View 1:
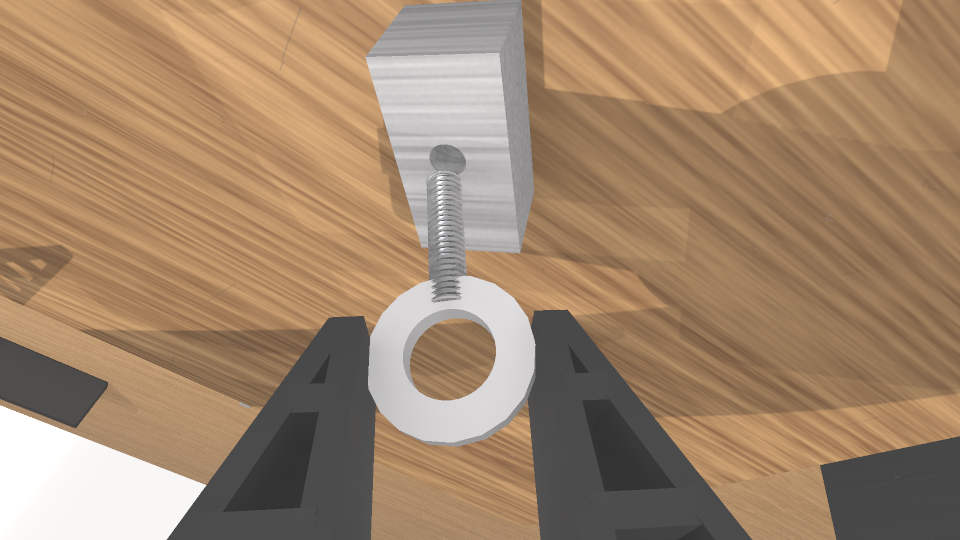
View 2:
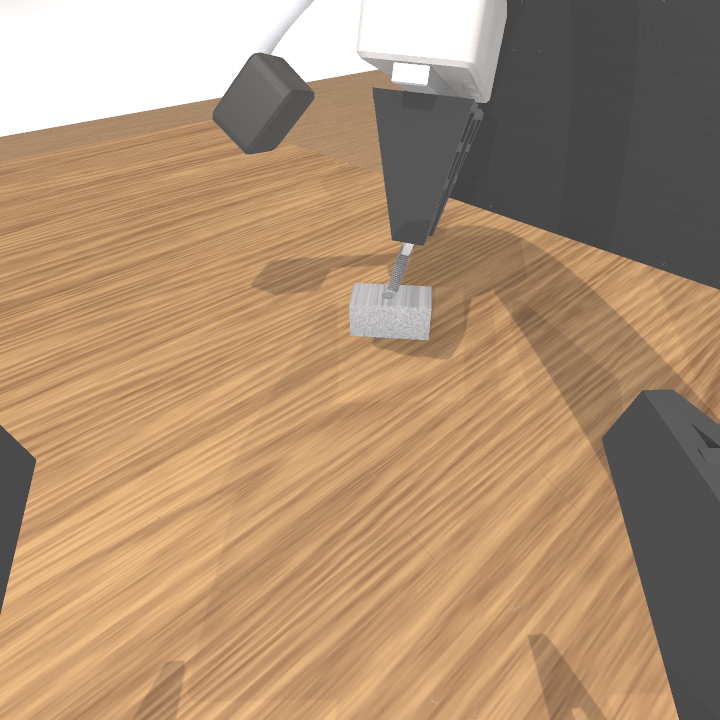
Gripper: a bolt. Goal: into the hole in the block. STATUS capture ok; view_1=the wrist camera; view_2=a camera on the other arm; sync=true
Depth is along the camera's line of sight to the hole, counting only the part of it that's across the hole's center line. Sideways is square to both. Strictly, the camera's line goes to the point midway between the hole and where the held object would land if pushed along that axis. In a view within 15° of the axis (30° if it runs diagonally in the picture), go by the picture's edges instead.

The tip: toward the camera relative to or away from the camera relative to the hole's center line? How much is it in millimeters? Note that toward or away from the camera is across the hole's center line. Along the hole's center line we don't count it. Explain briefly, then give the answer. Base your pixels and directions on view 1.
View 1: tip at (443, 180), hole at (447, 160)
View 2: tip at (392, 290), hole at (388, 295)
Let g be the gap along the axis, d the offset away from view 1's camera, and s the offset to the right in view 1
s ≈ 0.7 mm
In view 1 it looks 3.3 mm out along the axis: 0.64 g + 0.77 d = 3.3
In view 2 it looks 2.5 mm out along the axis: 0.85 g - 0.27 d + 0.44 s = 2.5
Solving: g = 3.1 mm, d = 1.7 mm
Final answer: away, 1.7 mm

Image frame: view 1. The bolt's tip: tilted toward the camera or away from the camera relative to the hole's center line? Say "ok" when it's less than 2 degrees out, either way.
toward

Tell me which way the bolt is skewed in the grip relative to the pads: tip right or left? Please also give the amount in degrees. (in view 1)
left, 1 degree

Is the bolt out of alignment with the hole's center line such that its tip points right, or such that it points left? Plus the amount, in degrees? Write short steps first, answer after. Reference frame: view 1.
Tip at (443, 180)
30 mm back along its center line: (451, 351)
If it were straight, that would be at (385, 323)
The difference has a component of 74.0 px right
At about 7.35 px/mm, that's 74.0 / 7.35 = 10.1 mm
Its rear end leans asin(10.1 / 30) = 20° that way, so its tip points left
Final answer: left, 20 degrees
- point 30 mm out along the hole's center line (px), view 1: (390, 295)
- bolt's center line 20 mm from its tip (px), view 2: (405, 251)
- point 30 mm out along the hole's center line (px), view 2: (389, 239)
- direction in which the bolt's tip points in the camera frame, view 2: [-0.28, 0.86, 0.42]
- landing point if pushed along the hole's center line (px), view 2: (391, 295)
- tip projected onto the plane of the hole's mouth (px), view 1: (448, 169)

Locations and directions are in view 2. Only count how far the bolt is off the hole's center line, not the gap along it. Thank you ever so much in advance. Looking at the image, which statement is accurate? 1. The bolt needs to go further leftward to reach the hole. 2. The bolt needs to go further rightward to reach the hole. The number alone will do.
1

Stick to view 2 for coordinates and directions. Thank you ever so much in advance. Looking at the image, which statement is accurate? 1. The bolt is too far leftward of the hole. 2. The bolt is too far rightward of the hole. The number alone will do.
2
